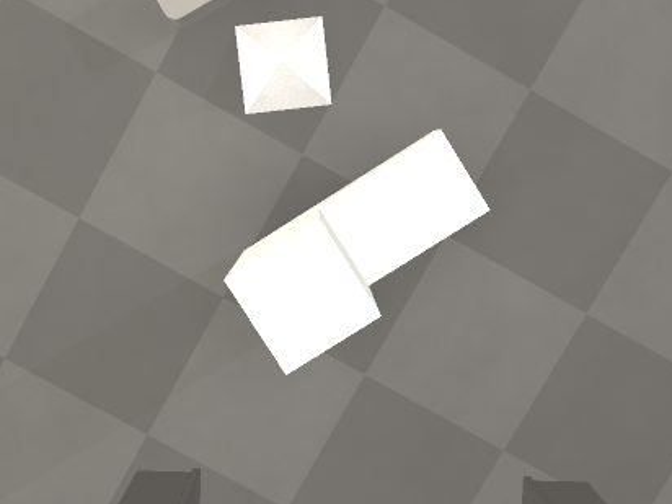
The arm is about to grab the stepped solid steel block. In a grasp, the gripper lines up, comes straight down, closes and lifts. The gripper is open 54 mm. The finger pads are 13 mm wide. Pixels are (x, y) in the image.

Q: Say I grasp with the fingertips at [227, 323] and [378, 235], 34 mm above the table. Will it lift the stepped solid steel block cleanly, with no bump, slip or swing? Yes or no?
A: Yes
